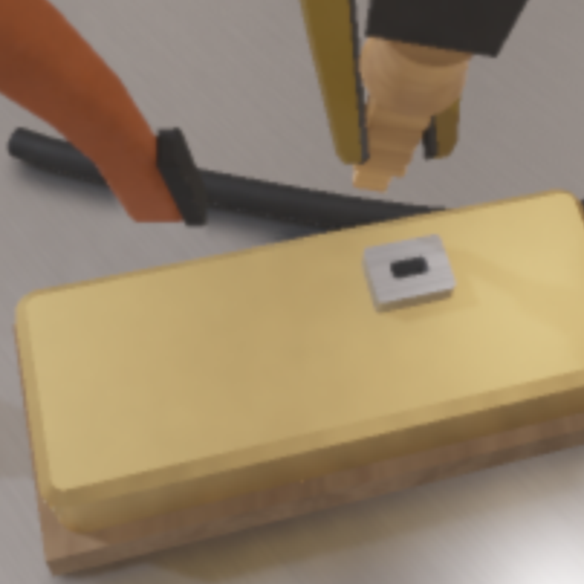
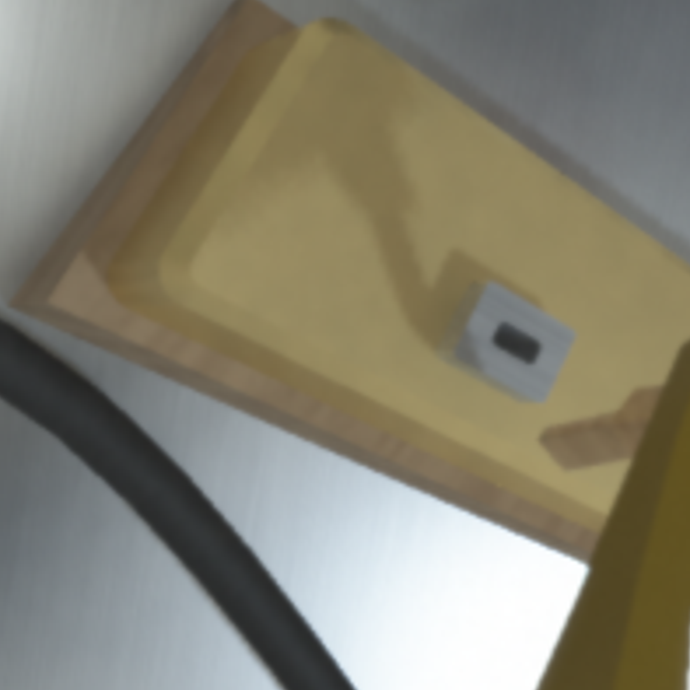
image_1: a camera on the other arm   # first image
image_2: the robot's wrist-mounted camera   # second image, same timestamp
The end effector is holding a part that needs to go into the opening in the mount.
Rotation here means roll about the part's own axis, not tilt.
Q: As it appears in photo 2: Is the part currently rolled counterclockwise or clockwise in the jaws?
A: clockwise

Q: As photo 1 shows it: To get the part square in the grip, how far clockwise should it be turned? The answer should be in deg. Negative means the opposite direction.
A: -13.6

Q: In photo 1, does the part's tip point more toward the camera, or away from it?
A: away

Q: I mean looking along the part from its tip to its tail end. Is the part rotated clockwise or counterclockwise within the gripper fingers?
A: counterclockwise
